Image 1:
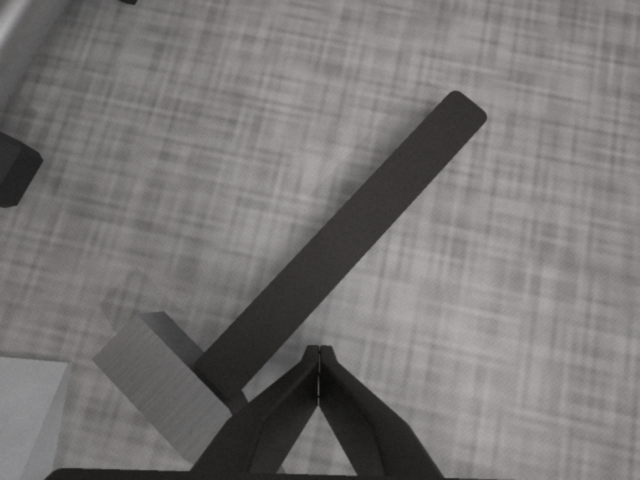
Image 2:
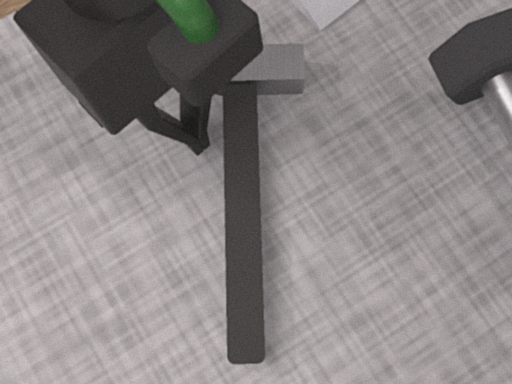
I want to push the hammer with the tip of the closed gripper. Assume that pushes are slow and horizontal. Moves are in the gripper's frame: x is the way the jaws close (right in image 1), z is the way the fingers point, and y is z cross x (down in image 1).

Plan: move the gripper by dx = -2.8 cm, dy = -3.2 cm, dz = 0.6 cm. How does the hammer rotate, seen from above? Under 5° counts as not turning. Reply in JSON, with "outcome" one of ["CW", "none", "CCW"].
{"outcome": "CCW"}
